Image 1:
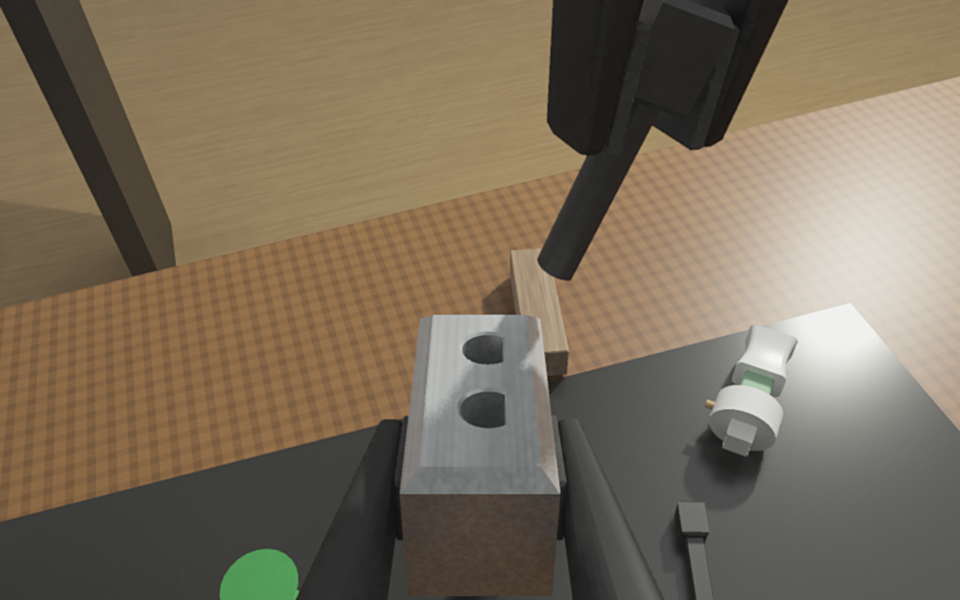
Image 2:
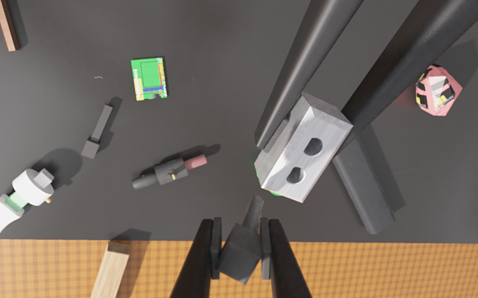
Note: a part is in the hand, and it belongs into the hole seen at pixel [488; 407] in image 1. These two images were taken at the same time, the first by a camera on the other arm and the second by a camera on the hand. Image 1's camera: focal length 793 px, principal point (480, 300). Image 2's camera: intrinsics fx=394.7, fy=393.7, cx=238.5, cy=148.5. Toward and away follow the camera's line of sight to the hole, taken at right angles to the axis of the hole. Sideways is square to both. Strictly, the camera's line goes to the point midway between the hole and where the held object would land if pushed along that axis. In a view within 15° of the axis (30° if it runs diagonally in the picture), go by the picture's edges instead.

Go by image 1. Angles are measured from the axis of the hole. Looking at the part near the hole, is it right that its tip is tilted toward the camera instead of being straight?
No

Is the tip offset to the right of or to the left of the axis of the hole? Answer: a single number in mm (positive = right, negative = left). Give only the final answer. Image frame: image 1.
9.4

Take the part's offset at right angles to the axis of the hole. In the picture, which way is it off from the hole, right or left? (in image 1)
right

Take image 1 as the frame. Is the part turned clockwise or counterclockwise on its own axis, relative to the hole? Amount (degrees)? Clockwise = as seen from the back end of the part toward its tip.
1 degree counterclockwise

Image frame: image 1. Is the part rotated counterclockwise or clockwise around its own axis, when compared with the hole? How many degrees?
1 degree counterclockwise

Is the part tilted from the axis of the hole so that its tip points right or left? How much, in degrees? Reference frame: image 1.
20 degrees left

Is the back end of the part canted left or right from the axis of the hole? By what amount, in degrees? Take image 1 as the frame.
20 degrees right

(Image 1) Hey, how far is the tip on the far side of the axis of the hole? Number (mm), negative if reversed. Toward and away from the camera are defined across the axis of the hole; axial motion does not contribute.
28.8

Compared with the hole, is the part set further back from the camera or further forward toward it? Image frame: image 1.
Further back
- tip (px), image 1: (557, 266)
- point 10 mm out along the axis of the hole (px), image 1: (488, 347)
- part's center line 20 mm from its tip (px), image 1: (611, 160)
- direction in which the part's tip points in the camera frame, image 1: [-0.33, 0.74, 0.58]
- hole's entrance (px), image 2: (313, 147)
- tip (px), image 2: (254, 203)
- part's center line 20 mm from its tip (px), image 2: (248, 226)
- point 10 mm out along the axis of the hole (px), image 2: (320, 160)
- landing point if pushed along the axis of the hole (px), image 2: (252, 195)
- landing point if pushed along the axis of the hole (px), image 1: (555, 296)

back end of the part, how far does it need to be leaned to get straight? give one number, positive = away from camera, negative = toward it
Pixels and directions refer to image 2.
+18°

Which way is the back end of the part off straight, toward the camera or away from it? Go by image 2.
Toward the camera, by 18°.
